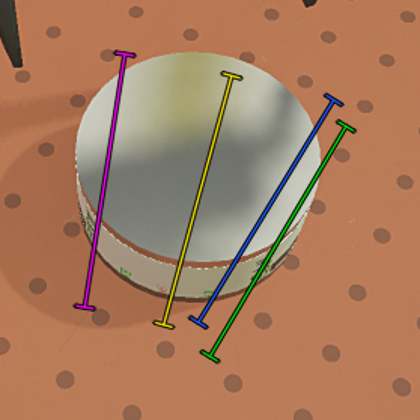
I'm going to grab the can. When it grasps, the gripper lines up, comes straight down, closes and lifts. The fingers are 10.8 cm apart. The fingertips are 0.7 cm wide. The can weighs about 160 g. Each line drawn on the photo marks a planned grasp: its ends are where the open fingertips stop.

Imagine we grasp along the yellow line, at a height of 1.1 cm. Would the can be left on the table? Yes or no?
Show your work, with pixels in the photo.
Open fingertips: [163, 324] and [231, 75]
Way in: clear.
The fingers overlap it by 2.4 cm from their tips.
Width at the pads: 8.4 cm
Once gripped, the pads press on it head-on.
Weight: about 160 g
Center of mass: [193, 175], 0.4 cm horizontally from the middle of where it's gripped
The pads can hold that.
Answer: No
